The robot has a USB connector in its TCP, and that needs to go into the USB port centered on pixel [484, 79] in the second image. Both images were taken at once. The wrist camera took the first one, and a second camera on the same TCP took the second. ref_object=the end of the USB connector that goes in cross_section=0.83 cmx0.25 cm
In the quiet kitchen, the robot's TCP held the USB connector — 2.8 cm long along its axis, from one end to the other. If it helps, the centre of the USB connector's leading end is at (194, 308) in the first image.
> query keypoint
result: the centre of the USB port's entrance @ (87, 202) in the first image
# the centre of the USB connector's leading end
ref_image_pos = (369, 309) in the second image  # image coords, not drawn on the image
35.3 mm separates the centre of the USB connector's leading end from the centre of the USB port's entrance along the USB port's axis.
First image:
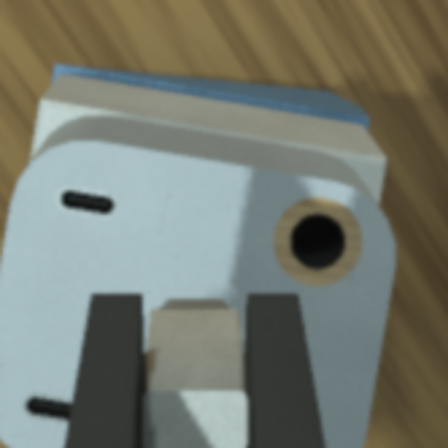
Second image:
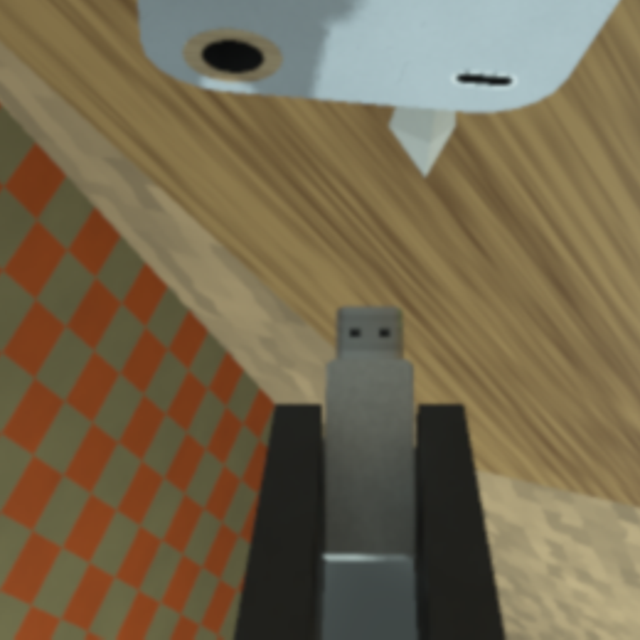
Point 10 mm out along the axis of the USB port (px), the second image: (489, 139)
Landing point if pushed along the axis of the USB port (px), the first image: (194, 219)
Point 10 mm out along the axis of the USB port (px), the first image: (80, 222)
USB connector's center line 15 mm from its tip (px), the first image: (194, 363)
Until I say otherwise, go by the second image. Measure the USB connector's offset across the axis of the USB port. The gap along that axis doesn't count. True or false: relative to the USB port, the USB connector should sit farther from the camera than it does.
True
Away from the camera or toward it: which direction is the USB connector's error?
Toward the camera.
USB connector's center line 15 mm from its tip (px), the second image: (369, 436)
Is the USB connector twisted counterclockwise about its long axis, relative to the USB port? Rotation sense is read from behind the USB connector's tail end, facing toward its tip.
Yes
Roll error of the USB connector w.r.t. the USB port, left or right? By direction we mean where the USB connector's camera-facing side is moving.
Left
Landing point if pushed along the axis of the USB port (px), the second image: (369, 70)
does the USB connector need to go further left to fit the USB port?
no
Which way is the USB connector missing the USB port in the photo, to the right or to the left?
It's missing it to the left.
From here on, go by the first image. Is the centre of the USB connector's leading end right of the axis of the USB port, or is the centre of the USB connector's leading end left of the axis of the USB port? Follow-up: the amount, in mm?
17 mm right
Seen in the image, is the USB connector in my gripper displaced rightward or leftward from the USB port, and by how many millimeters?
Rightward, 17 mm
